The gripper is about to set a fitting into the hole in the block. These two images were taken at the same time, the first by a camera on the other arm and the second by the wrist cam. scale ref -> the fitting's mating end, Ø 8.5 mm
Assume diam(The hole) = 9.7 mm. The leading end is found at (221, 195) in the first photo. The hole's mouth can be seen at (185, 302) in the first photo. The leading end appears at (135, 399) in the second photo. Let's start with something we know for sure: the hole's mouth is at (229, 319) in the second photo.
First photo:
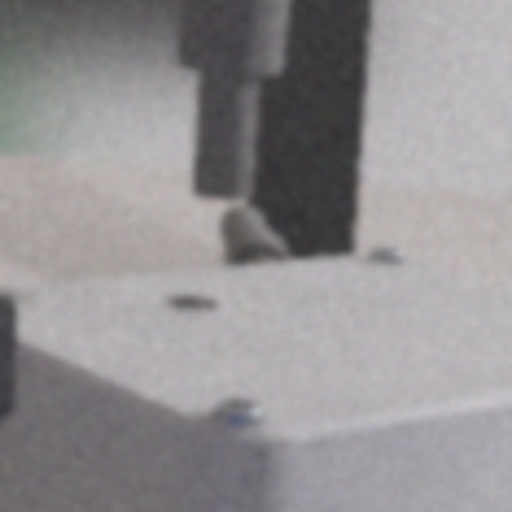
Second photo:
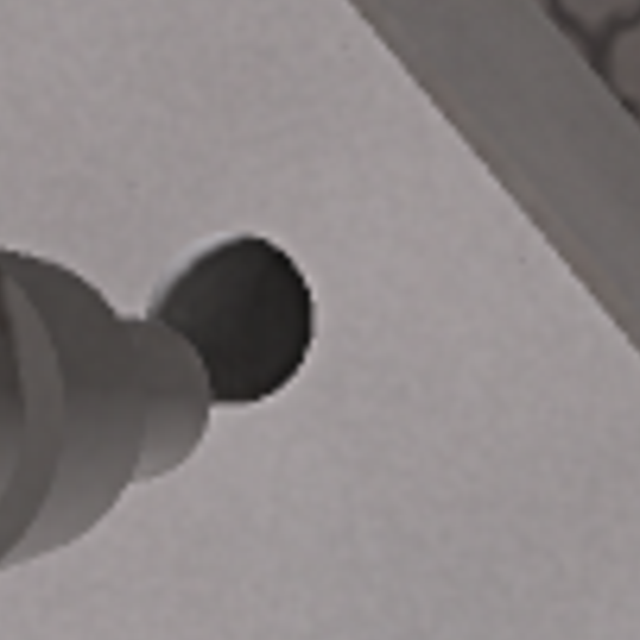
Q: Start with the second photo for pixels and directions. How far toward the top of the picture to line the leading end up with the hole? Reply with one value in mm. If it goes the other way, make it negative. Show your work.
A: Leading end at (135, 399), hole at (229, 319)
Gap along the axis ≈ 15.7 mm
Pushed straight in, it lands at (231, 390)
Its miss has a component of 71.2 px toward the bottom of the picture
Scale that way ≈ 17.98 px/mm
Offset = 71.2 / 17.98 = 4.0 mm
Answer: 4.0
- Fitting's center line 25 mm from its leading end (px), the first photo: (231, 21)
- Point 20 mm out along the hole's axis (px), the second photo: (104, 324)
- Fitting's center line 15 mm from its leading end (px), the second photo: (26, 405)
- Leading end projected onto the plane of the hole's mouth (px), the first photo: (213, 304)
